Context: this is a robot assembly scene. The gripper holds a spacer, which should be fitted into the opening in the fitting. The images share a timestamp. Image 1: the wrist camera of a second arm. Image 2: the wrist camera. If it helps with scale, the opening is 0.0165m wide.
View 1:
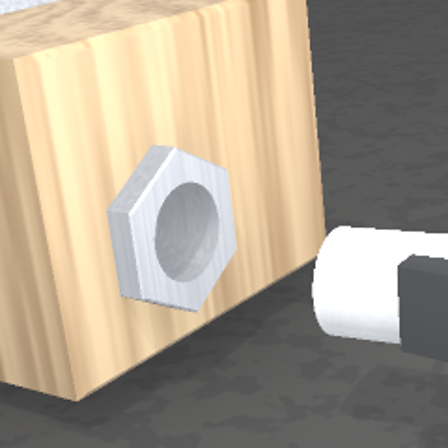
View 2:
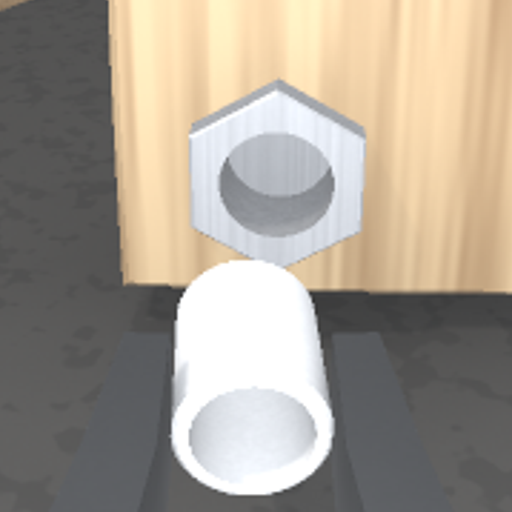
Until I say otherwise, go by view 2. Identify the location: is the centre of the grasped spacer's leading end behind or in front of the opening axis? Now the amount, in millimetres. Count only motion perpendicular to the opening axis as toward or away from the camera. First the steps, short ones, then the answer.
View 2: leading end at (245, 320), opening at (276, 186)
View 1: leading end at (338, 281), opening at (188, 232)
Let g be the gap along the axis, d the offset away from view 2's camera, and s the offset to the right in view 2
s ≈ -2.1 mm
In view 2 it looks 16.1 mm out along the axis: 0.43 g + 0.91 d + 0.02 s = 16.1
In view 1 it looks 23.1 mm out along the axis: 0.77 g + 0.2 d + 0.6 s = 23.1
Solving: g = 30.8 mm, d = 3.2 mm
Answer: behind, 3.2 mm
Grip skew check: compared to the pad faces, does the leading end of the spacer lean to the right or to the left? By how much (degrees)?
left, 2°
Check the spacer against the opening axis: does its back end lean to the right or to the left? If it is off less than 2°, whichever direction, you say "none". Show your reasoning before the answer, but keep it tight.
Leading end at (245, 320)
20 mm back along its center line: (252, 424)
If it were straight, that would be at (232, 426)
The difference has a component of 18.8 px to the right
At about 9.96 px/mm, that's 18.8 / 9.96 = 1.9 mm
Its back end leans asin(1.9 / 20) = 5° that way, so its leading end points to the left
Answer: right
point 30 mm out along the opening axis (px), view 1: (342, 255)
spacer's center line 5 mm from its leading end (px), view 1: (369, 284)
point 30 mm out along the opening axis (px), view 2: (266, 295)
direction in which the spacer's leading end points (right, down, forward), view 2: [-0.04, -0.35, 0.94]
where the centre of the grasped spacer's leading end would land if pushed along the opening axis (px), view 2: (259, 206)
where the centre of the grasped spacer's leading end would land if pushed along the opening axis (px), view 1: (181, 256)
